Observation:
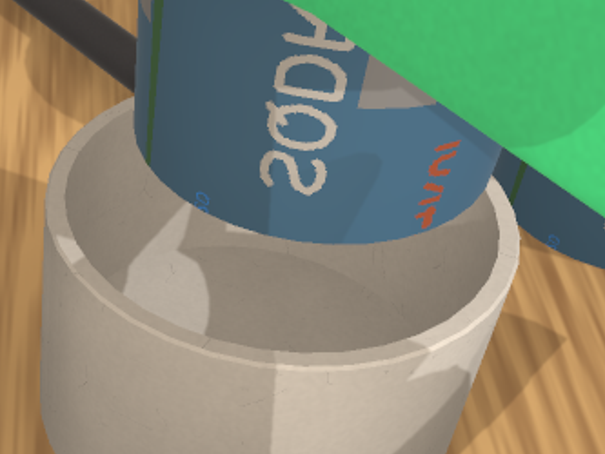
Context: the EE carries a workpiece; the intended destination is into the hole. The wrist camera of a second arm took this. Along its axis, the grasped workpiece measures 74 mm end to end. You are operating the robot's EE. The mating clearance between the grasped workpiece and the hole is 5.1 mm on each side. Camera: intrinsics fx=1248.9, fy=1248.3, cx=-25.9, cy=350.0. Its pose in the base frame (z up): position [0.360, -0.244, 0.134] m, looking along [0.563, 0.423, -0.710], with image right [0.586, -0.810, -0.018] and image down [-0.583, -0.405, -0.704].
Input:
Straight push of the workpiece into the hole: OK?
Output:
Yes. It's lined up and straight, so slide it straight in.
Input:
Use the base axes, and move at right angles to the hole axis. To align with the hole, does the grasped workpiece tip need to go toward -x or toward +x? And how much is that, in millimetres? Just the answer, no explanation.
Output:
-x, 3.9 mm
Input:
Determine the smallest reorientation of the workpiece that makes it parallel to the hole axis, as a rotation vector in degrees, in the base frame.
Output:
[0, 0, 0]
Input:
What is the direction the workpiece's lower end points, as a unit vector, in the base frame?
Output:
[0.00, 0.00, -1.00]
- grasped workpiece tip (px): (310, 130)
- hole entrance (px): (277, 202)
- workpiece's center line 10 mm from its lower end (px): (325, 58)
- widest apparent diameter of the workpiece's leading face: 361 px
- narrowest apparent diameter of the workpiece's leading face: 203 px
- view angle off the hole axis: 53°
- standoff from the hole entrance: 8.8 mm
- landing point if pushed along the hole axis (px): (298, 188)
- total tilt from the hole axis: 0°
